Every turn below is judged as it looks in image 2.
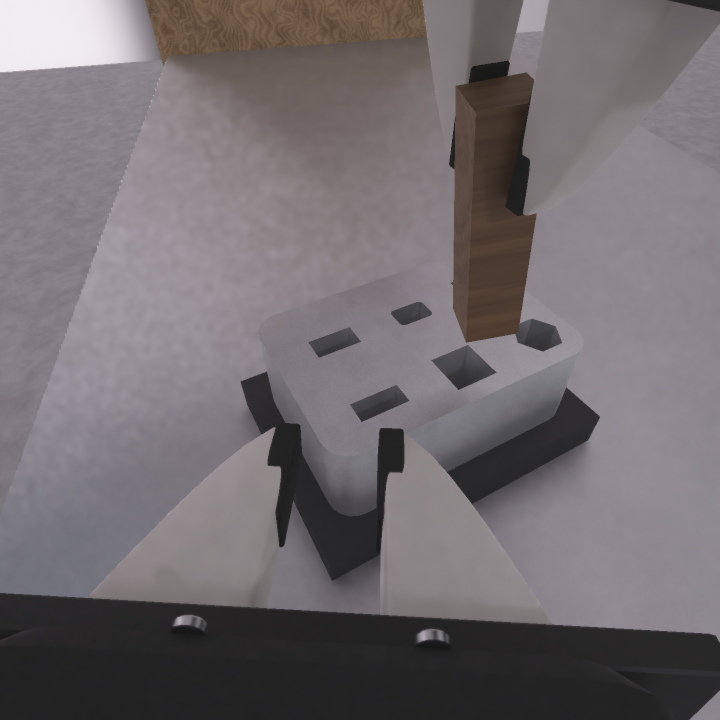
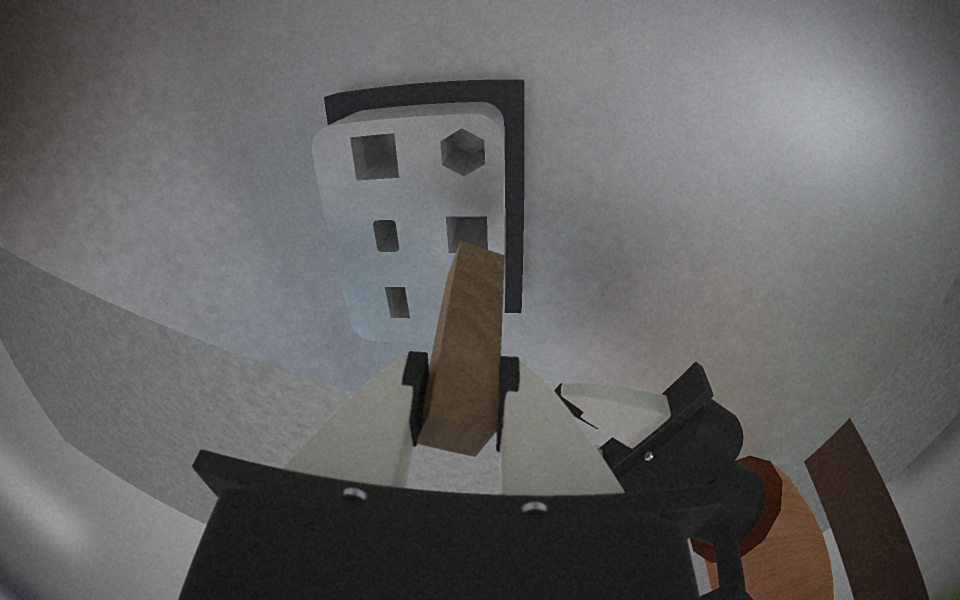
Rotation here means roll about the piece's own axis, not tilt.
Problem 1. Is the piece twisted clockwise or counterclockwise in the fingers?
Clockwise
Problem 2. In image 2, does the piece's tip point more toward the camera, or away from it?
Away
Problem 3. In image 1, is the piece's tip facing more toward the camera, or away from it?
Away
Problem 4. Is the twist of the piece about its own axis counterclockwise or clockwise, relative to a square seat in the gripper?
Clockwise
